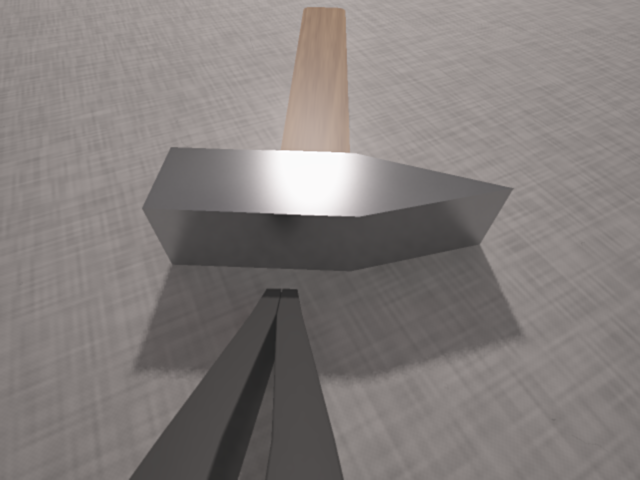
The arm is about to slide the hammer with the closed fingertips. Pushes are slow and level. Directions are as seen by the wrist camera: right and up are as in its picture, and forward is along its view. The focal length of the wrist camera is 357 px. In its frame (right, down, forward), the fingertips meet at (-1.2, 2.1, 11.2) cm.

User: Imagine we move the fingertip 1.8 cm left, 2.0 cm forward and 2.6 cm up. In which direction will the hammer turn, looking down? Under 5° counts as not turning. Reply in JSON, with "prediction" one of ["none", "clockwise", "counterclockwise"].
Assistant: {"prediction": "clockwise"}
